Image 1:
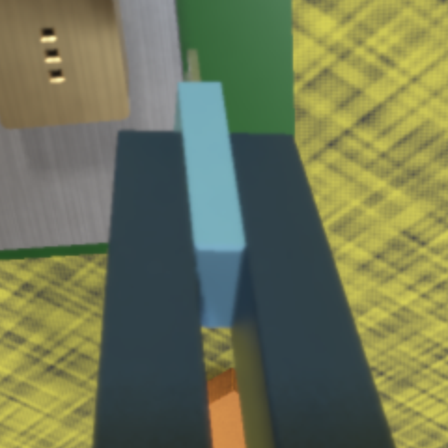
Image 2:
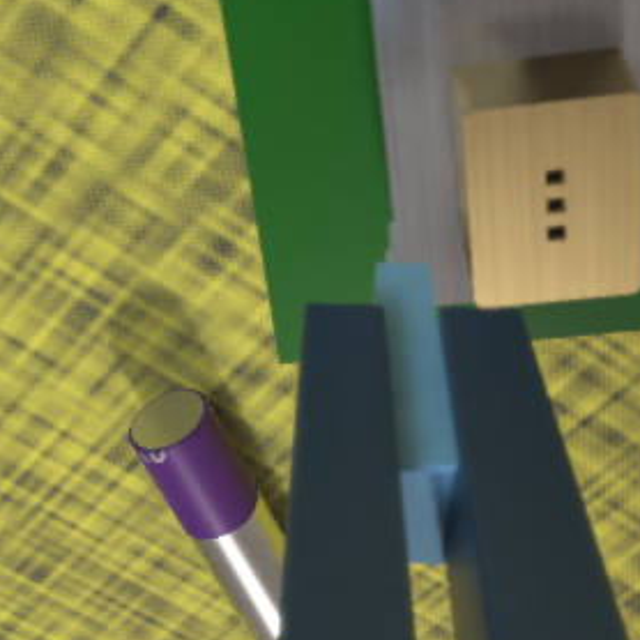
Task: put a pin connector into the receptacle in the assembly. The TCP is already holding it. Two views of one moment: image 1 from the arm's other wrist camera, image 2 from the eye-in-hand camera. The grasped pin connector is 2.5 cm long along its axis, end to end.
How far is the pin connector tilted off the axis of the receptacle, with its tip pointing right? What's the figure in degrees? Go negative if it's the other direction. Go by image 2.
1
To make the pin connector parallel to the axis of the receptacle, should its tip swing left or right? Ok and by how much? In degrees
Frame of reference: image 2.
1° left
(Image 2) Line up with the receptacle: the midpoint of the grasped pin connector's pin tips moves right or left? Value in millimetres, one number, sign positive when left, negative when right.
-12.5
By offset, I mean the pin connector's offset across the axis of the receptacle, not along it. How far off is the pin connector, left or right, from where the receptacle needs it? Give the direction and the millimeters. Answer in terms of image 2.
12.5 mm left
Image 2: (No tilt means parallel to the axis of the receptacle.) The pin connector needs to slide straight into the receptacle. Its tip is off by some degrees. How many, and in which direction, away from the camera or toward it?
3 degrees, toward the camera.
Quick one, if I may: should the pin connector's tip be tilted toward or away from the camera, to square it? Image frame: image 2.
Away
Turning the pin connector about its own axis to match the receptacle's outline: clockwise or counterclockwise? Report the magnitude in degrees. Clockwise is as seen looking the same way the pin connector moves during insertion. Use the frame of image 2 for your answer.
9° counterclockwise
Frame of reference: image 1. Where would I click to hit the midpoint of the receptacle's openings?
(52, 55)
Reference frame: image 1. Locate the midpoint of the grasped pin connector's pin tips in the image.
(189, 75)
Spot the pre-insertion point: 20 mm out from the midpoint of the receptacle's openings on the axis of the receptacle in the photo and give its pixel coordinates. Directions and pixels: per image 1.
(43, 211)
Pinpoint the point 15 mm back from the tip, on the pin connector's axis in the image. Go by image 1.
(203, 190)
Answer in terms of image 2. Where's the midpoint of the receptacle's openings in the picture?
(556, 206)
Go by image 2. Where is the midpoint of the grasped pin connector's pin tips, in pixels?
(391, 253)
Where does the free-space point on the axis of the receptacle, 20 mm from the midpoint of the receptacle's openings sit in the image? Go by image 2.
(612, 380)
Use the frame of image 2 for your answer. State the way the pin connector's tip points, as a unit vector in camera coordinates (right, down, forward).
[0.06, -0.58, 0.81]
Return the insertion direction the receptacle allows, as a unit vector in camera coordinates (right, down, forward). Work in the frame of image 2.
[0.05, -0.54, 0.84]
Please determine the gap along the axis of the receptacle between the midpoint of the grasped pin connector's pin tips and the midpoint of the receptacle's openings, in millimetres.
4.4
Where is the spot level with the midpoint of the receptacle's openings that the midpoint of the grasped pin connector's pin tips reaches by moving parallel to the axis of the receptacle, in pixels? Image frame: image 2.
(386, 220)
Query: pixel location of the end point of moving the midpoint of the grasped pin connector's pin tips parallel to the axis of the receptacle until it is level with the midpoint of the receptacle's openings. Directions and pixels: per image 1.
(186, 45)
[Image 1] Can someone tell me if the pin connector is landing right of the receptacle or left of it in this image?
It's landing right of it.
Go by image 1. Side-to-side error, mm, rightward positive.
12.6 mm
